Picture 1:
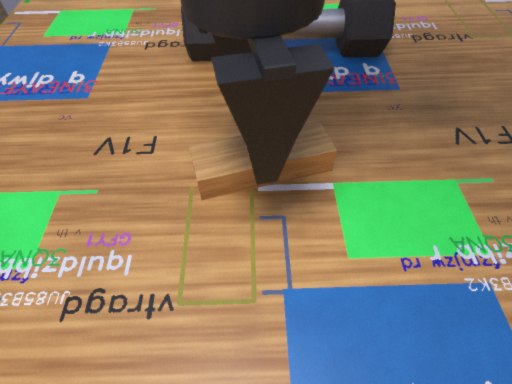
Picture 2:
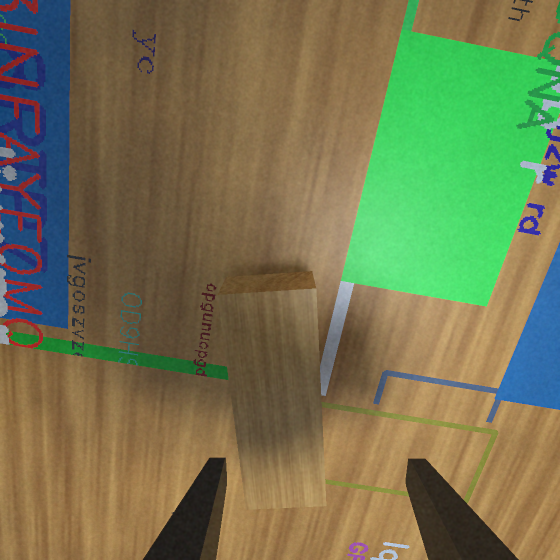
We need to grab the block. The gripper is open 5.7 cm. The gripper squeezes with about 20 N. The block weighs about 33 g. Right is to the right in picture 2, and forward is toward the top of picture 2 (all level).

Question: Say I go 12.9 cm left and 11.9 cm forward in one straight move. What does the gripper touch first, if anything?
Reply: The dumbbell
